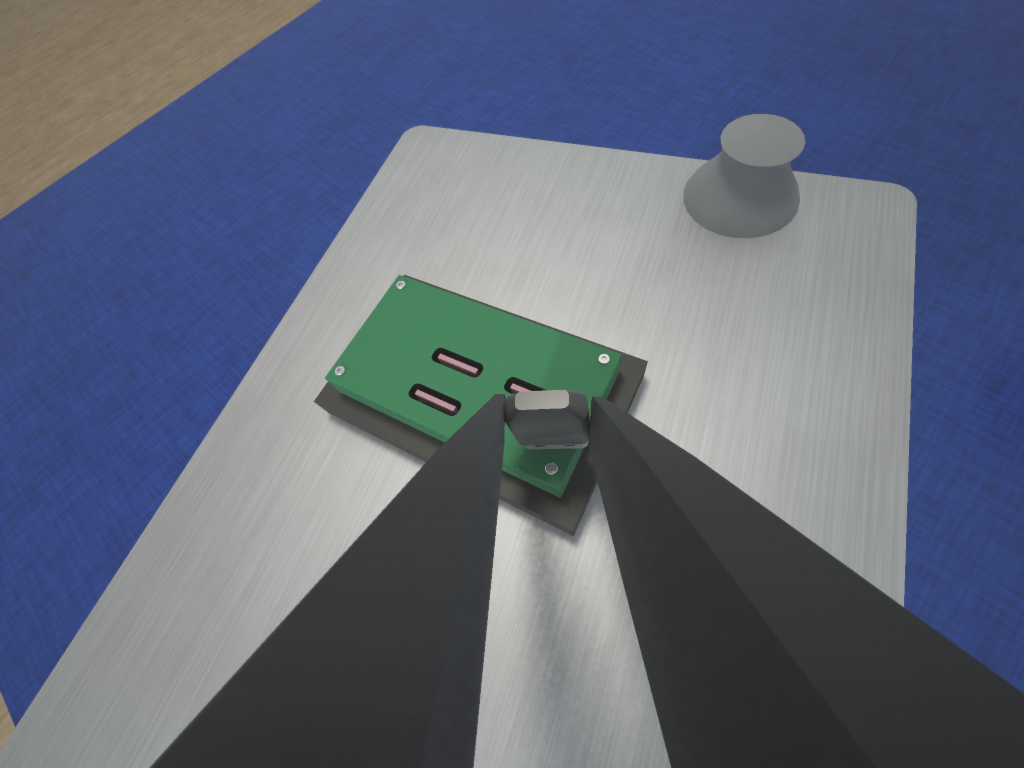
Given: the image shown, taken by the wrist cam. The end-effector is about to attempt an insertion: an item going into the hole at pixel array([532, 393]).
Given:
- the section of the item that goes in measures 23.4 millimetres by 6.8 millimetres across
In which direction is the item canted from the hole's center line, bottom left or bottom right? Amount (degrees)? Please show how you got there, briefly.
Bottom at [555, 440]
30 mm back along its center line: [545, 410]
If it were straight, that would be at [550, 408]
The difference has a component of 5.7 px left
At about 3.29 px/mm, that's 5.7 / 3.29 = 1.7 mm
Its back end leans asin(1.7 / 30) = 3° that way, so its bottom points right
=> Right, 3°

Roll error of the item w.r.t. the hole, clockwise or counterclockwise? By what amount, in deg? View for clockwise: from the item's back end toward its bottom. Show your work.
Across its bottom, its midline runs from [524, 440] to [588, 439]
Matched to the hole, that would run from [527, 427] to [585, 452]
So it's rolled about 25° counterclockwise
=> Counterclockwise, 25°

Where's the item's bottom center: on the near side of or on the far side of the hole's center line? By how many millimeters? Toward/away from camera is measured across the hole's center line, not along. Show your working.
Bottom at [555, 440], hole at [532, 393]
Gap along the axis ≈ 3.7 mm
Pushed straight in, it lands at [556, 443]
Its miss has a component of 53.7 px to the near side
Scale that way ≈ 2.44 px/mm
Offset = 53.7 / 2.44 = 22.0 mm
=> Near side, 22.0 mm

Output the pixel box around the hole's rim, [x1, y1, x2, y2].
[504, 377, 561, 409]

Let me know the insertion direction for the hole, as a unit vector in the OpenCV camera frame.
[0.14, 0.43, 0.89]

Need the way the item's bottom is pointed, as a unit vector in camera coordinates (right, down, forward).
[0.19, 0.41, 0.89]

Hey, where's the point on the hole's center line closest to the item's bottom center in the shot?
[531, 389]
